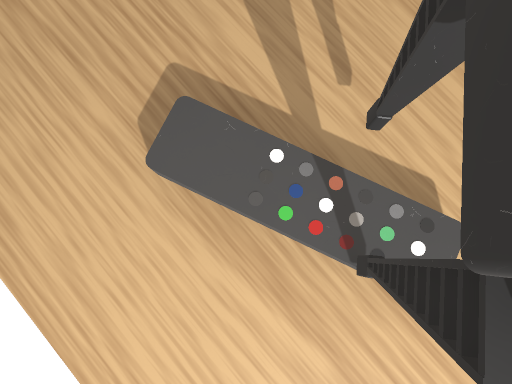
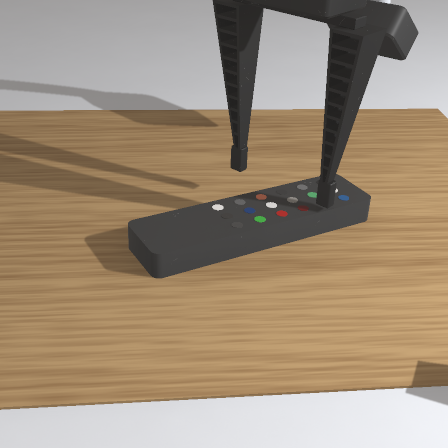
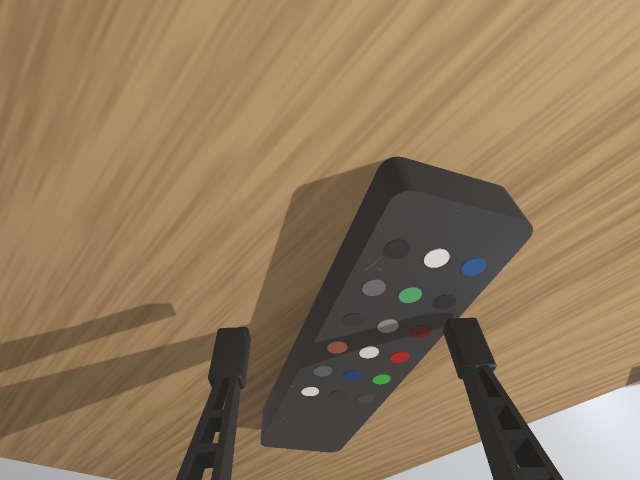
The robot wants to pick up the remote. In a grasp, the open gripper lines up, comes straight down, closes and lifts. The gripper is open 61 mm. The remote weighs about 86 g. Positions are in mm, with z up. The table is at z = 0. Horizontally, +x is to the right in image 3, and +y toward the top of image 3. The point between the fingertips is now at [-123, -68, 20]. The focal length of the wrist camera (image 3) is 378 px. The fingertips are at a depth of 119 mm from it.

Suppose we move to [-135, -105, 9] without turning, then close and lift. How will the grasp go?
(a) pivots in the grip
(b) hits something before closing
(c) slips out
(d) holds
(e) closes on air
b

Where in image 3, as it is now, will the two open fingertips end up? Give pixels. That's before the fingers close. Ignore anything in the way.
[234, 365] and [386, 358]

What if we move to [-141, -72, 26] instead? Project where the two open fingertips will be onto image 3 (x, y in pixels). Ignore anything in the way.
[188, 358] and [387, 349]
